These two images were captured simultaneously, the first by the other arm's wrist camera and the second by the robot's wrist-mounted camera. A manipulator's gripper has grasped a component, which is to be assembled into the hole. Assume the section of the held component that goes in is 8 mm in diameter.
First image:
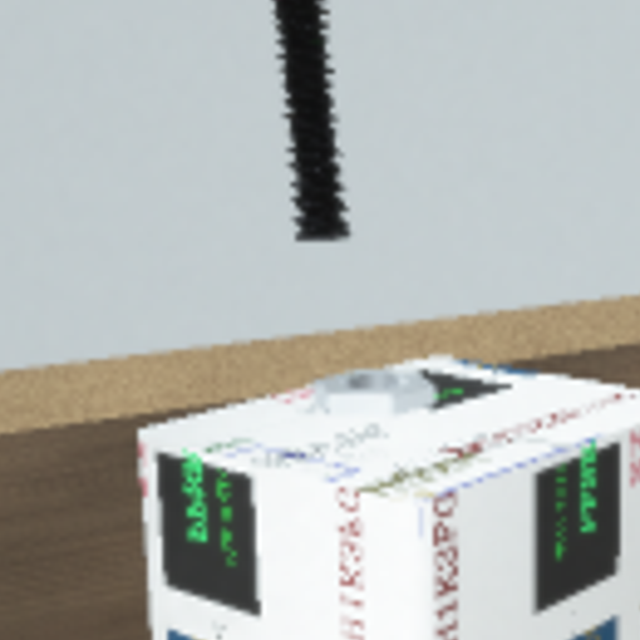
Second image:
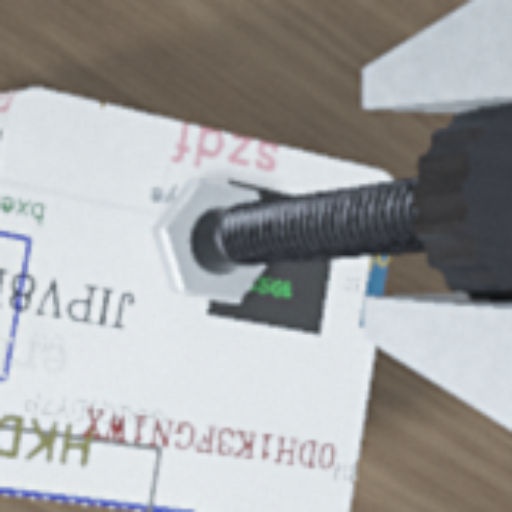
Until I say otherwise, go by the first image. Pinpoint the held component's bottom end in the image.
(322, 239)
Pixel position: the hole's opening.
(373, 381)
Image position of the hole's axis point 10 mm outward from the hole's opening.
(371, 314)
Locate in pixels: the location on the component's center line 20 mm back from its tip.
(308, 91)
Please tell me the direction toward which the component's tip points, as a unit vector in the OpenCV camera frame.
[0.06, 0.98, 0.20]
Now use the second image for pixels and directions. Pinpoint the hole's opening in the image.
(220, 240)
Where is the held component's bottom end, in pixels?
(242, 235)
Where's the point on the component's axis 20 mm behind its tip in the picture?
(334, 224)
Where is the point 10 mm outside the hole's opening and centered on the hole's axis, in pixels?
(257, 242)
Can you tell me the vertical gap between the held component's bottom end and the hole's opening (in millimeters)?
22
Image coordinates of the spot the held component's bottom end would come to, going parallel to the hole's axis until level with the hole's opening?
(159, 231)
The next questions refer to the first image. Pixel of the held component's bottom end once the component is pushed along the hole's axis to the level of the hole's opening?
(328, 394)
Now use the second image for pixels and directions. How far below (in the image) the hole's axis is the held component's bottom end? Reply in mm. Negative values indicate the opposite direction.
-1
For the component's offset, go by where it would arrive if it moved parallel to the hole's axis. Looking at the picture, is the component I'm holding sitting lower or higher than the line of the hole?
higher
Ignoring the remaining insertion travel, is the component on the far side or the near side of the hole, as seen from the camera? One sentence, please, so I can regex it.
It is on the near side.
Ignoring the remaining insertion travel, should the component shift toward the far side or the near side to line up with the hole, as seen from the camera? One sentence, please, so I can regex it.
It should shift toward the far side.
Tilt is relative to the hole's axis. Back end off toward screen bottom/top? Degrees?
Toward screen top, 4°
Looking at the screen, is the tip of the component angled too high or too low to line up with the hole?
Too low
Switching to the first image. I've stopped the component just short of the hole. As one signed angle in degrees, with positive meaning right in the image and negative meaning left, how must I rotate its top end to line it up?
3°
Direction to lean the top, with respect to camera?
Toward the camera.
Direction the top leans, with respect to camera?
Away from the camera.
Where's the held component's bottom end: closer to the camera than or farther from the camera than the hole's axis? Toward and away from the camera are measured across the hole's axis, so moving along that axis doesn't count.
Closer
